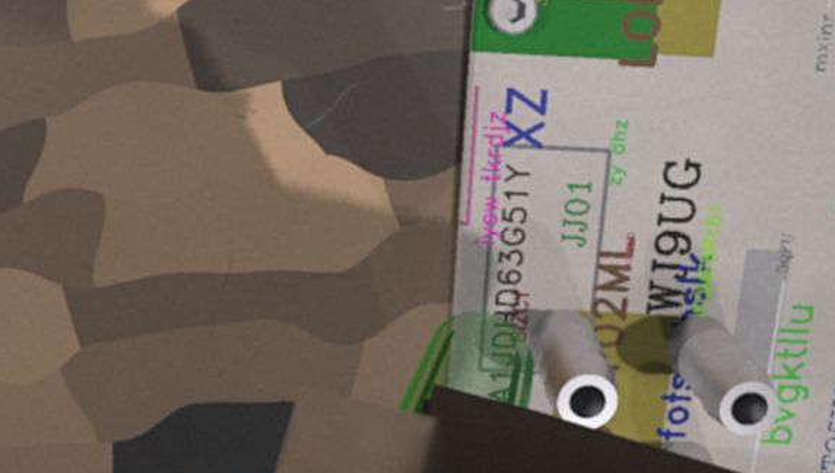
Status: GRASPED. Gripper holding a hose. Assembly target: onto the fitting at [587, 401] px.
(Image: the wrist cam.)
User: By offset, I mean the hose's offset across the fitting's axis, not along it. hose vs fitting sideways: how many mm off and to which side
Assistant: 12.1 mm, left

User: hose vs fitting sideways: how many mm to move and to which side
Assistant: 12.1 mm, right

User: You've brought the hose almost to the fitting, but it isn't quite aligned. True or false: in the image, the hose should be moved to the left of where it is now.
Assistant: False

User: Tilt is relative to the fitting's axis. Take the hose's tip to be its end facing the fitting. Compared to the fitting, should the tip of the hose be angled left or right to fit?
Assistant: Left.

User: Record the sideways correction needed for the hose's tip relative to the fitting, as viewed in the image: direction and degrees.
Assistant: Left, 11°

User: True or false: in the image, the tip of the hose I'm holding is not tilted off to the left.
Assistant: True

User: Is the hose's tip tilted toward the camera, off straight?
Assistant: No.

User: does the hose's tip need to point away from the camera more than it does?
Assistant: no

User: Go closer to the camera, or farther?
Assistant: Farther.

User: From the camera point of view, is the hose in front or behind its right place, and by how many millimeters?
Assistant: In front, 10.8 mm

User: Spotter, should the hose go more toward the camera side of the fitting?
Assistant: No
